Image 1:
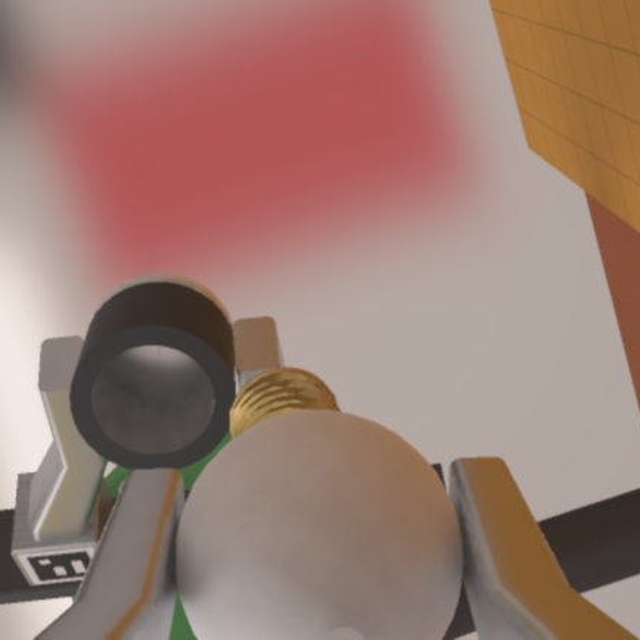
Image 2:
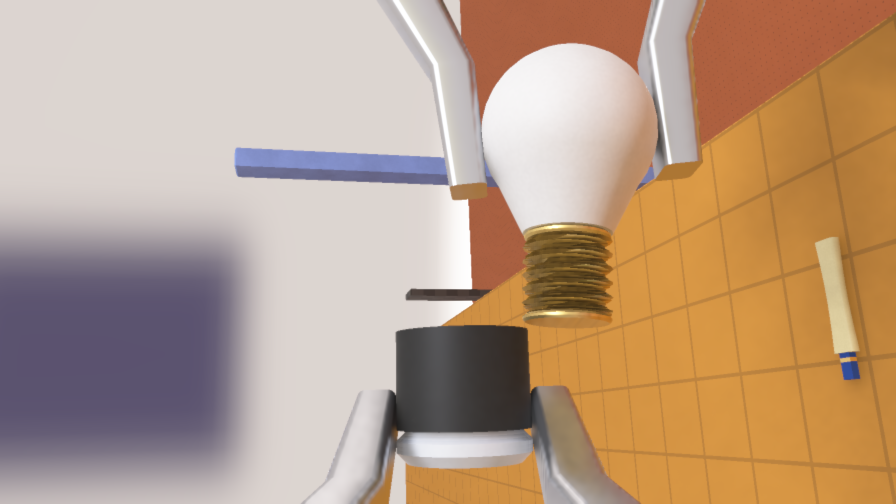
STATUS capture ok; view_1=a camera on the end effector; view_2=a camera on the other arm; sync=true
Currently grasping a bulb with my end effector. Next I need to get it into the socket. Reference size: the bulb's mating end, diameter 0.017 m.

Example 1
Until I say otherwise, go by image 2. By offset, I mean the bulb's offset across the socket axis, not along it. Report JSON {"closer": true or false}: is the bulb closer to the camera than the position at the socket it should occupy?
{"closer": true}

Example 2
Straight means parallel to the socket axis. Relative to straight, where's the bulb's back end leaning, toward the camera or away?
It's leaning away from the camera.

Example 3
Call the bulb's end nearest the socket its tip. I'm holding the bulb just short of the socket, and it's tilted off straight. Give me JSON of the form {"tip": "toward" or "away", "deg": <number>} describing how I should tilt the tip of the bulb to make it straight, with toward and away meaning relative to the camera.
{"tip": "away", "deg": 2}

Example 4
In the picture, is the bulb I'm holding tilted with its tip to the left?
Yes

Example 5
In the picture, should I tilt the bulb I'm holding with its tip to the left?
No
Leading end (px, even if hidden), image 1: (283, 414)
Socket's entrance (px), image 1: (153, 401)
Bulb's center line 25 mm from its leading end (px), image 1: (305, 499)
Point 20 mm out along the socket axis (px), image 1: (143, 471)
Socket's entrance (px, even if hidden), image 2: (461, 331)
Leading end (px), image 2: (567, 323)
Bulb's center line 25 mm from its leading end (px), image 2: (567, 193)
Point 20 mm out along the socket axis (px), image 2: (458, 229)
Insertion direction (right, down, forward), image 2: [0.02, 0.98, -0.20]
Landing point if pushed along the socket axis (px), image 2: (567, 326)
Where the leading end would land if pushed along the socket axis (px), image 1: (283, 412)

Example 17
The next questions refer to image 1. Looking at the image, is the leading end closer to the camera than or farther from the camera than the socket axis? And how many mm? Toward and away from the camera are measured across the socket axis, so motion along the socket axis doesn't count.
1.8 mm farther

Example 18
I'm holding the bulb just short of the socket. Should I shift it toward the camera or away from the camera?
I should shift it toward the camera.
